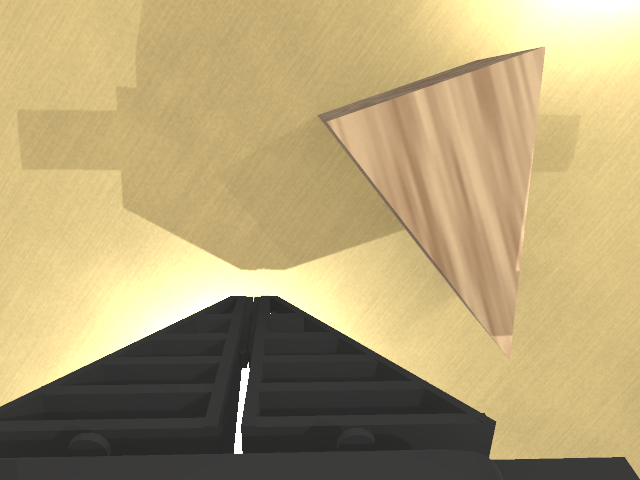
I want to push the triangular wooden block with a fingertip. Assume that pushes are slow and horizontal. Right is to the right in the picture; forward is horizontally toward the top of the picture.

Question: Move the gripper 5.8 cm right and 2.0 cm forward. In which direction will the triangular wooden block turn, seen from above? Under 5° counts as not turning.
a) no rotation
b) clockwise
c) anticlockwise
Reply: c

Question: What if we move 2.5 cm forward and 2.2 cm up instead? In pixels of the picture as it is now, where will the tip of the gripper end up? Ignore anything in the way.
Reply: (241, 213)

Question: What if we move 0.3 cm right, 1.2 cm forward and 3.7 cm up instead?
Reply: (251, 315)
